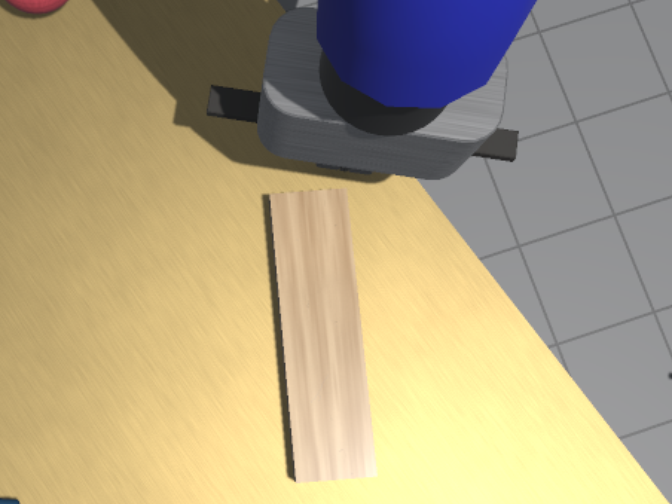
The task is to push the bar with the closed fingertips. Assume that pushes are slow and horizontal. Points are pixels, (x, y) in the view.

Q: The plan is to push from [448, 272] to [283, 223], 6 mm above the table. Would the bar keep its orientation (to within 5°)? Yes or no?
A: No
